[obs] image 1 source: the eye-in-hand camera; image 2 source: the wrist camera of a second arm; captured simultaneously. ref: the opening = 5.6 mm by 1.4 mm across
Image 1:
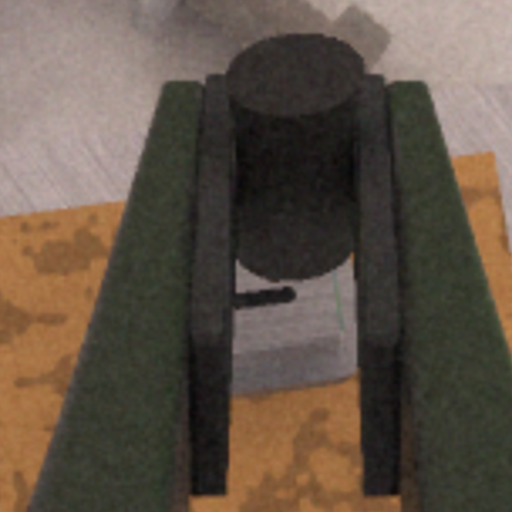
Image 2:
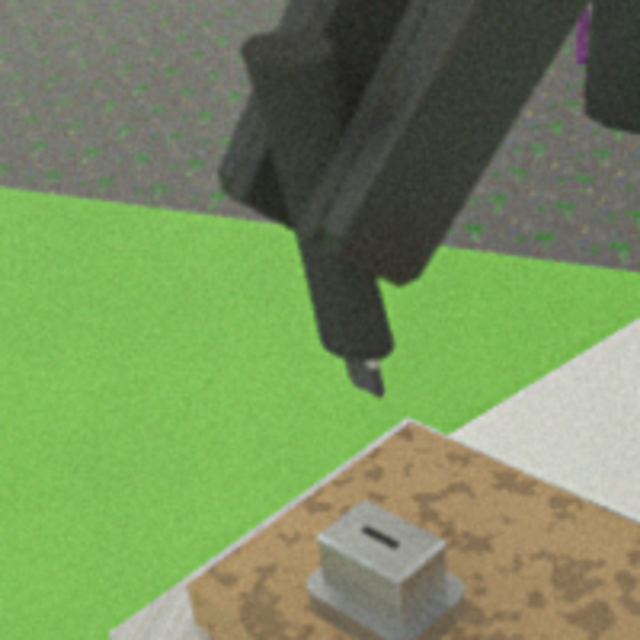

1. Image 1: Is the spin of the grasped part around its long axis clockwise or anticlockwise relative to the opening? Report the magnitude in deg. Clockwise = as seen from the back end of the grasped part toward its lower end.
Clockwise, 1°
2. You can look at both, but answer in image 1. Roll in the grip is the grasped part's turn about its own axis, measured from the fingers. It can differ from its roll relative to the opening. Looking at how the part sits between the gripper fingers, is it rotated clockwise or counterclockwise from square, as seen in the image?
Counterclockwise
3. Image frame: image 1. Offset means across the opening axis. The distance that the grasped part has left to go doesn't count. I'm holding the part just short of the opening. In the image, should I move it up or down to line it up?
up
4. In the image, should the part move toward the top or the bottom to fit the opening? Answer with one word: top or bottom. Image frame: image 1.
top
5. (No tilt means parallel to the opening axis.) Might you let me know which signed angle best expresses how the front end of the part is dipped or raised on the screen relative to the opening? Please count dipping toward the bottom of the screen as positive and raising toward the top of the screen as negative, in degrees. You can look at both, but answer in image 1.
+9°
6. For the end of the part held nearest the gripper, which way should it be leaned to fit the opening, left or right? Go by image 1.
right
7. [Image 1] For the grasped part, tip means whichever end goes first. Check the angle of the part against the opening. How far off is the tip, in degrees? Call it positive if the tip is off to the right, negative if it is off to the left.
+2°
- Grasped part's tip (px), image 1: (295, 276)
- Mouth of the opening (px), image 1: (262, 298)
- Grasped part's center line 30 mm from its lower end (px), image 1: (295, 117)
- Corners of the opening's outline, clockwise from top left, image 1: (228, 294), (294, 285), (296, 301), (231, 310)
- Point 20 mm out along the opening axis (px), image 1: (267, 247)
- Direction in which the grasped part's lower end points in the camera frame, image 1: [0.00, 0.43, 0.90]
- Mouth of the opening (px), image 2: (380, 537)
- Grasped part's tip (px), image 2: (368, 390)
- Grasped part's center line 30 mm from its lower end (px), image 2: (305, 127)
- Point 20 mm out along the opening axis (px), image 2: (366, 391)
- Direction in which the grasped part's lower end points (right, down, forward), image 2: [0.15, 0.69, 0.71]
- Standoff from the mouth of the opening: 18.2 mm
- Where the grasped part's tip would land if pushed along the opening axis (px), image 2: (380, 520)
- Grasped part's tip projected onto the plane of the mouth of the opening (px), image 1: (288, 319)
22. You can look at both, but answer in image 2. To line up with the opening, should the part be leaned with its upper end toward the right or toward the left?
Its upper end should be leaned toward the right.
